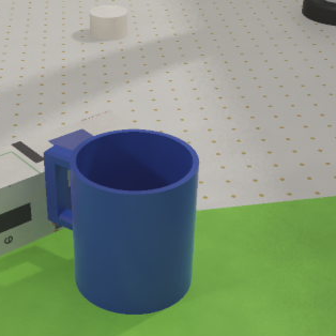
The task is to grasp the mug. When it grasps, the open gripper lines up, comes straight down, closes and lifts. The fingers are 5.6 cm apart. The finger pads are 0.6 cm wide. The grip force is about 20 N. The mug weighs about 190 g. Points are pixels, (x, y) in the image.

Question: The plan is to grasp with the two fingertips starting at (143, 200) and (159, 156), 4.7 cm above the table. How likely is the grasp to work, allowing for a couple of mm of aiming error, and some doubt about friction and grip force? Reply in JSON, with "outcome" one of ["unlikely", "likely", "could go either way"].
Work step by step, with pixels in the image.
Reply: Way in: clear.
The fingers overlap it by 3.8 cm from their tips.
Width at the pads: 0.3 cm
Once gripped, the pads press on it head-on.
Weight: about 190 g
Center of mass: (125, 224), 3.4 cm horizontally from the middle of where it's gripped
The pads can hold that.
Answer: {"outcome": "likely"}
